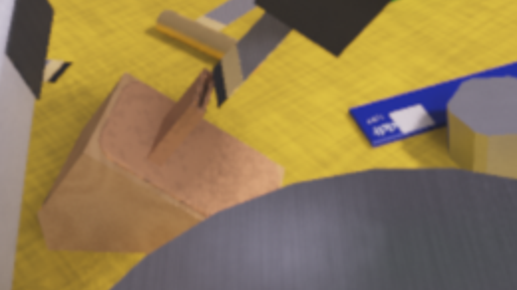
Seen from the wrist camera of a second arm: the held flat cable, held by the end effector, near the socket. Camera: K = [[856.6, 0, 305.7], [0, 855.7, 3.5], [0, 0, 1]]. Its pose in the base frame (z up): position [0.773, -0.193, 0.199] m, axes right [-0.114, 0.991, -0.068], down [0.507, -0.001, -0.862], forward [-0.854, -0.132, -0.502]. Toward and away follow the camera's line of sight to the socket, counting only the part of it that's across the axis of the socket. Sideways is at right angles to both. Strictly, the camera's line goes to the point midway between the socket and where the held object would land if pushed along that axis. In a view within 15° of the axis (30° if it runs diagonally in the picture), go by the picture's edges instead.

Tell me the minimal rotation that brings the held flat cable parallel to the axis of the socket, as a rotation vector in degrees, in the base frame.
[5, 6, -5]
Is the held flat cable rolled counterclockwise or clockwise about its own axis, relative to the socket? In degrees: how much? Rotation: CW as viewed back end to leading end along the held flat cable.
16 degrees counterclockwise
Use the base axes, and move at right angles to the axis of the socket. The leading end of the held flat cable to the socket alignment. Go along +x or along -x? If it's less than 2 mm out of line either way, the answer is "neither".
-x
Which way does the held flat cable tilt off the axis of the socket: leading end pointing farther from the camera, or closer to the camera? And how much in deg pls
8 degrees closer
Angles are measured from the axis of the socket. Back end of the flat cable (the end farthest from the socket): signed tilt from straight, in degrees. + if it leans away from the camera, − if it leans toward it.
8°
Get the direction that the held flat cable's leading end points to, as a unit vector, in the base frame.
[0.13, -0.68, -0.72]
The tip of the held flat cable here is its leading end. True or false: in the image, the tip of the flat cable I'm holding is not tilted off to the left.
False
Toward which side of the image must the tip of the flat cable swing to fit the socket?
Right
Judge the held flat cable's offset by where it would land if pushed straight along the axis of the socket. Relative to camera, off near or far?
Near
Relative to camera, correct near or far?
Far
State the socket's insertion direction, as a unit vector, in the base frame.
[0.00, -0.63, -0.78]
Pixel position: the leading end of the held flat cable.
(215, 88)
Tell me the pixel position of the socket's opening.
(205, 89)
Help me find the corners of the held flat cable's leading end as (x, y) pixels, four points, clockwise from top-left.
(211, 69), (213, 70), (218, 108), (217, 107)
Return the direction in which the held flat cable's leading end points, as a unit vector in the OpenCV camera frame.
[-0.65, 0.68, 0.34]
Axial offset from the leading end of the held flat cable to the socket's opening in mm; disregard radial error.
27.1 mm
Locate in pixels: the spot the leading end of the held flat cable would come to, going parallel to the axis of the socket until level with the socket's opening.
(162, 152)
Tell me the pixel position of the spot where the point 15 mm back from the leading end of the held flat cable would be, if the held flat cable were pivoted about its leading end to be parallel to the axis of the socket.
(247, 49)
